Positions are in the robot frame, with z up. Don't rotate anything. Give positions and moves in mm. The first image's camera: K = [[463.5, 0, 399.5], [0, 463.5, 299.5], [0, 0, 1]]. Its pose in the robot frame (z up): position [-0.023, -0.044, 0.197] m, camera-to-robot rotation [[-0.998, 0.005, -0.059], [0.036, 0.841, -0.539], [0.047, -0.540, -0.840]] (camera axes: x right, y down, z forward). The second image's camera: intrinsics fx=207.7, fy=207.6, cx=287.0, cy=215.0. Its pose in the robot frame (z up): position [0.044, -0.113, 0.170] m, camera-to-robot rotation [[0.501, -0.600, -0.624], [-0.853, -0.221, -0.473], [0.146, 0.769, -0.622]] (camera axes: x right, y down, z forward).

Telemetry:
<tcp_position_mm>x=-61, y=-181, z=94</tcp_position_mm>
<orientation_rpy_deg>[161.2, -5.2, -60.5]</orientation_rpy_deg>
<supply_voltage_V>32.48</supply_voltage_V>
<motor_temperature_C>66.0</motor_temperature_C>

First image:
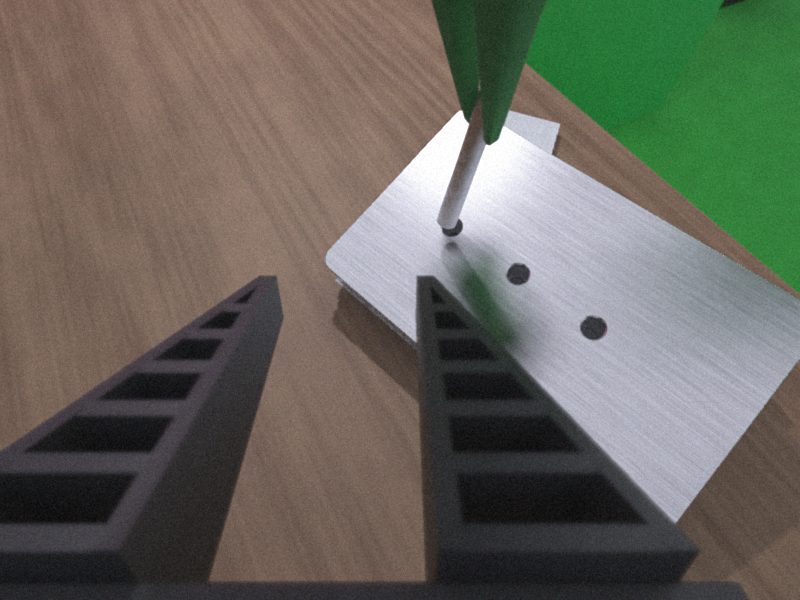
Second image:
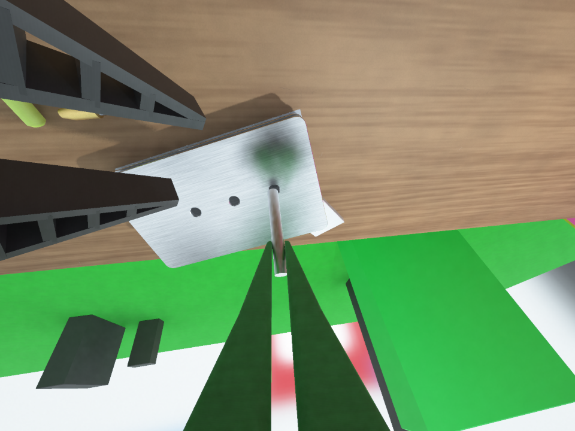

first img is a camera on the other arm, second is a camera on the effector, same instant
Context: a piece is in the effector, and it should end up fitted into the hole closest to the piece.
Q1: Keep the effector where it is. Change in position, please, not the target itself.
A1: x=0, y=0, z=0
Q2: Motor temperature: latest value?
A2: 66.0 C
